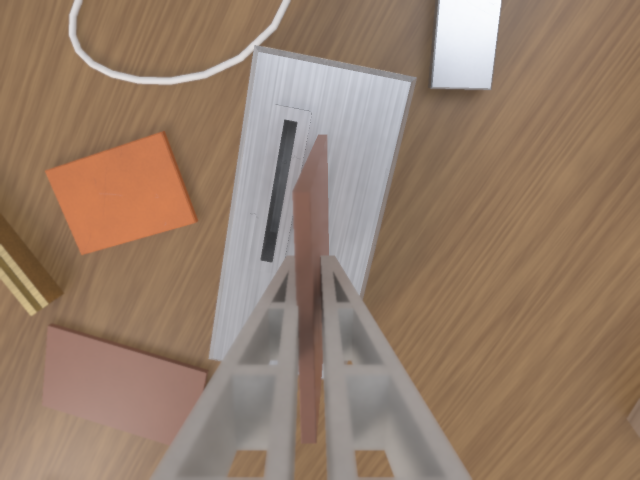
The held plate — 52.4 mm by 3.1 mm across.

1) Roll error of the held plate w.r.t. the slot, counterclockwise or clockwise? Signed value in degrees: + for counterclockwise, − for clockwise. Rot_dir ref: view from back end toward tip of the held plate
12
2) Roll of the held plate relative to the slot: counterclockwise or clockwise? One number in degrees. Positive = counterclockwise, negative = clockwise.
12
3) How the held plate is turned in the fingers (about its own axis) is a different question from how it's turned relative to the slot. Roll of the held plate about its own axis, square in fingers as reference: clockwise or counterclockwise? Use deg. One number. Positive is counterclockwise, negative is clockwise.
1
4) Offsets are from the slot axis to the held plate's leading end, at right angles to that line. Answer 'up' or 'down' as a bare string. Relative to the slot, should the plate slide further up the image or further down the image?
up
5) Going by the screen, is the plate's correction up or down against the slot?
The correction is up on the screen.
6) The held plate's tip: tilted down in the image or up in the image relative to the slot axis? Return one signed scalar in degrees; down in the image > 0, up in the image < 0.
1
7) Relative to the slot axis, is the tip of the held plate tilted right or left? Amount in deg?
2° right
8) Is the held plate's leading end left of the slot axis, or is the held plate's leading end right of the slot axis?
right
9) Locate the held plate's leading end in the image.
(324, 208)
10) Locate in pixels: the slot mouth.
(278, 194)
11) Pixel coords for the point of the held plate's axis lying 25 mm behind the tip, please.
(320, 228)
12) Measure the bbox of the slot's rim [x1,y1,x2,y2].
[260, 119, 297, 262]
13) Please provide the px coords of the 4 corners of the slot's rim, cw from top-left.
(284, 119), (297, 121), (272, 262), (260, 260)
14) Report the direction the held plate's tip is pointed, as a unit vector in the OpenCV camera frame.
[0.06, -0.29, 0.95]
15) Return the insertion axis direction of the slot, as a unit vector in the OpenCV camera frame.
[0.03, -0.31, 0.95]
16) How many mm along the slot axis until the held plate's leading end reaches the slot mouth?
Can't tell exactly from nearly end-on: about 0 to 9 mm. A side view would settle it.
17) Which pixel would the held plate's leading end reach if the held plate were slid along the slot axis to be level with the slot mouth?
(324, 204)
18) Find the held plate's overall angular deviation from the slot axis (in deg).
2
